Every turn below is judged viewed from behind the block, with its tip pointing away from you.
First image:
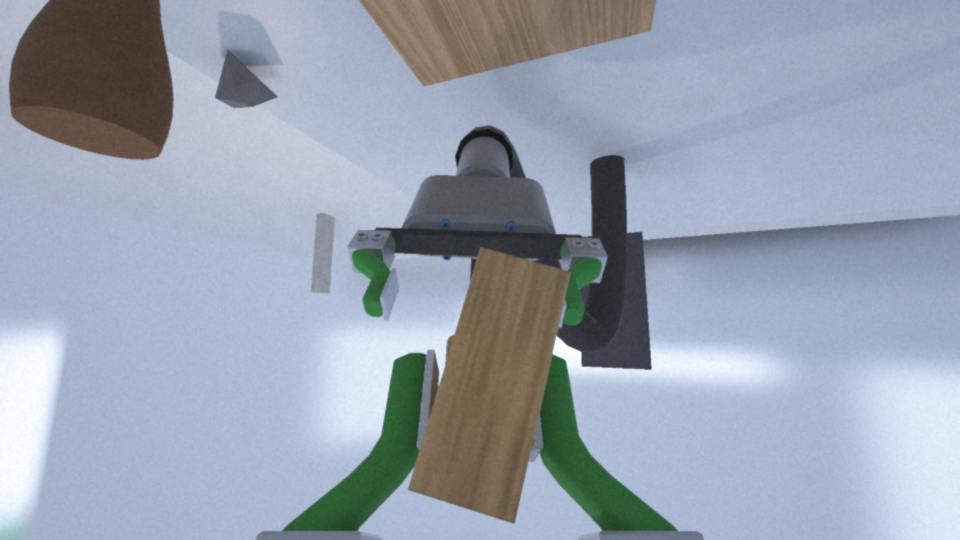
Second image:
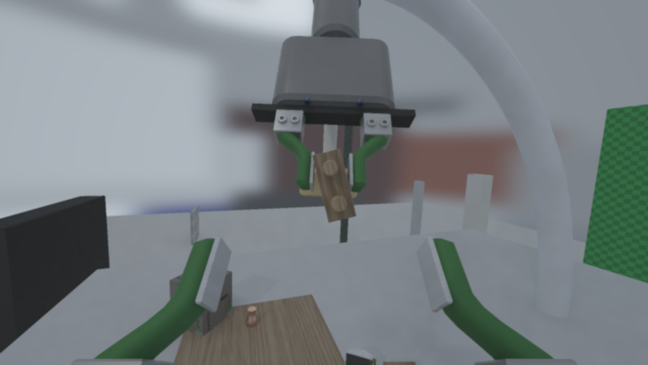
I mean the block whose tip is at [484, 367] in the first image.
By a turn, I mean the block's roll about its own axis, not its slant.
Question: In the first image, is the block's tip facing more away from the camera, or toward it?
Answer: away
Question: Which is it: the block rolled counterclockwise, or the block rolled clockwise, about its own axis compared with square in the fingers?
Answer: clockwise
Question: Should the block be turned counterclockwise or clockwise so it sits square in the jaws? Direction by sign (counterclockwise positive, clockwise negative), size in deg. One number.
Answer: 16
